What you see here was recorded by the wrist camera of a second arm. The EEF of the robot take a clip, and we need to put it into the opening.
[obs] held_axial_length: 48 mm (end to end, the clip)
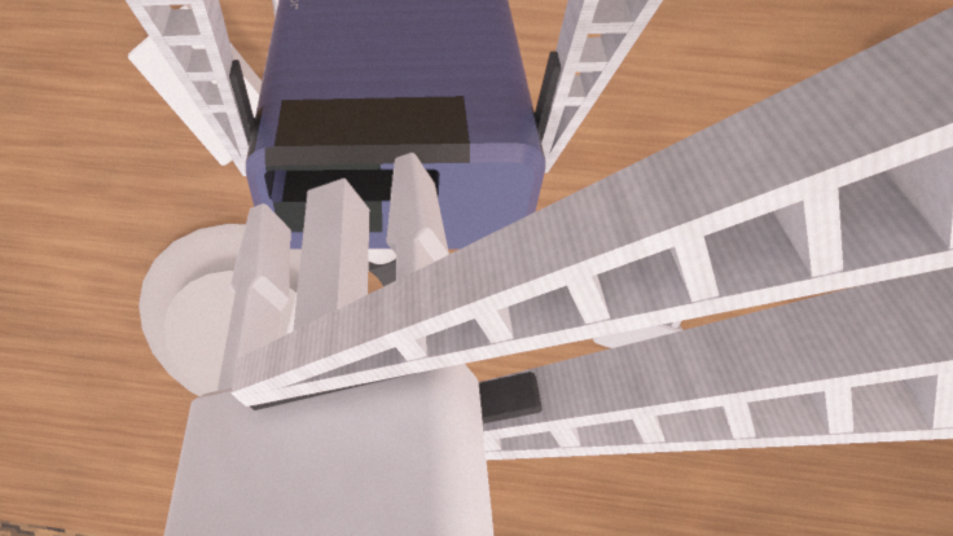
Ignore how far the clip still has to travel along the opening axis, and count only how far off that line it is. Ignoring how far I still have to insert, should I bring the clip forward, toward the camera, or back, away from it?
I should bring it back.
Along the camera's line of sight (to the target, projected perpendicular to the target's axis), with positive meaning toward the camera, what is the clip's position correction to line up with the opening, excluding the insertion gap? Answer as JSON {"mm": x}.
{"mm": -14}
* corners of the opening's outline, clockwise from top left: (262, 170), (440, 168), (438, 200), (269, 202)
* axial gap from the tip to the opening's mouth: 16 mm
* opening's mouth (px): (351, 185)
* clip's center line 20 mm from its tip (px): (331, 318)
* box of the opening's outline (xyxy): [262, 168, 440, 202]
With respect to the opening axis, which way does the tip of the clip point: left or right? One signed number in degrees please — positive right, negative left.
0
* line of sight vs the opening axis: 47°
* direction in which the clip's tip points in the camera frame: [0.05, -0.74, 0.67]
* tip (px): (339, 197)
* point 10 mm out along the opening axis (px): (349, 229)
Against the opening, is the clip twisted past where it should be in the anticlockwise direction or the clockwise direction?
anticlockwise
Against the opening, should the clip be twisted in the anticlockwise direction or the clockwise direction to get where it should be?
clockwise
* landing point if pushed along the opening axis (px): (343, 124)
